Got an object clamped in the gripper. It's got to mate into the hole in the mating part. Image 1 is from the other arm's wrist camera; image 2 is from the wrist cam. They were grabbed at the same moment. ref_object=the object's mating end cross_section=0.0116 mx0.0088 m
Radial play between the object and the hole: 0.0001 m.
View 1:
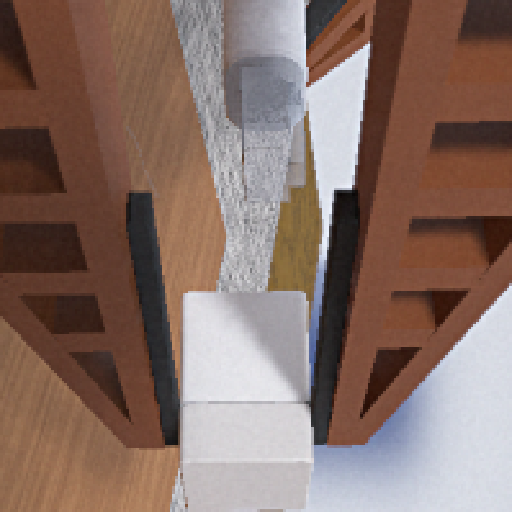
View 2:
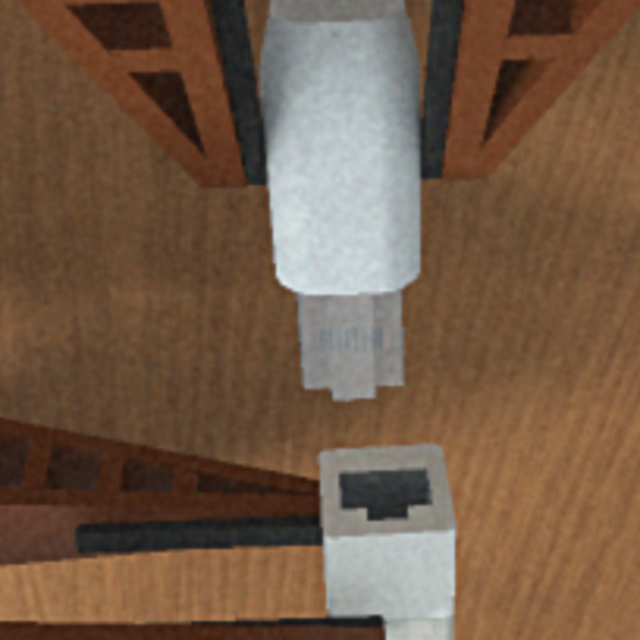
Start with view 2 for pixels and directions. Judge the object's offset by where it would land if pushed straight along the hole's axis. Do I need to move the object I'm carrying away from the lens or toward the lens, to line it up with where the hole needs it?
I need to move it away from the lens.
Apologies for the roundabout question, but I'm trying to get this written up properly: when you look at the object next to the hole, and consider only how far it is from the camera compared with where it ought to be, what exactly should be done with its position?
Move it farther from the camera
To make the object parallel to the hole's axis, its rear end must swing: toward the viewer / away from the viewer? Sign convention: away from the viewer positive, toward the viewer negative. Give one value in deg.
0
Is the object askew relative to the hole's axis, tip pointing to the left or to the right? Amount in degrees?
0 degrees
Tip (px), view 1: (266,176)
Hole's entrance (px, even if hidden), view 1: (244,327)
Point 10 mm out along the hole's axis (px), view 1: (243,266)
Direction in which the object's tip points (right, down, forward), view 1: [0.01, 0.93, -0.37]
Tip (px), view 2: (352,370)
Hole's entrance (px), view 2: (384,488)
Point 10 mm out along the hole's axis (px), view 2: (383,430)
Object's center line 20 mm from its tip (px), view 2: (346,227)
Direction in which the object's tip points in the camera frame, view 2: [0.05, 0.84, 0.54]
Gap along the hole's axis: 22.6 mm
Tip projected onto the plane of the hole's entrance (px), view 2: (357,508)
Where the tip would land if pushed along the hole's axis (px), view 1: (269,311)
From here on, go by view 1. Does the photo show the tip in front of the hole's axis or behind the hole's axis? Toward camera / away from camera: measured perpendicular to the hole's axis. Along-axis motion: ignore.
In front
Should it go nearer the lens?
No
